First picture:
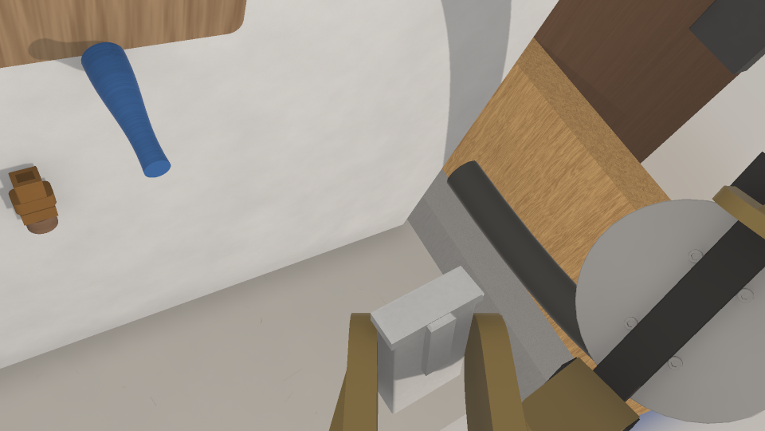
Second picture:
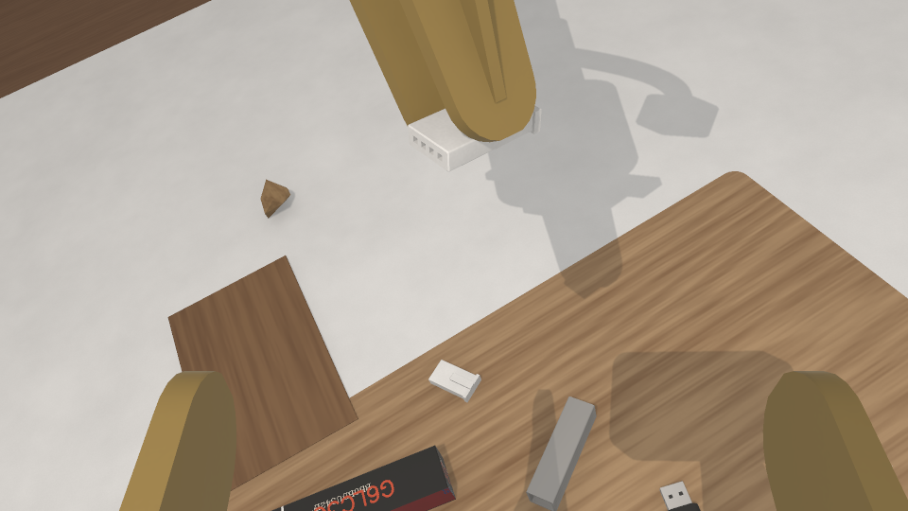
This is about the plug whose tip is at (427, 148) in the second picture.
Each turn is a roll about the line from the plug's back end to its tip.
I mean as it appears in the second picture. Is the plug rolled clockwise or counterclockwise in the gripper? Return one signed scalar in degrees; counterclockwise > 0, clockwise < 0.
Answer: -31
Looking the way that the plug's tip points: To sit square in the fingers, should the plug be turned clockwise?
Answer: yes
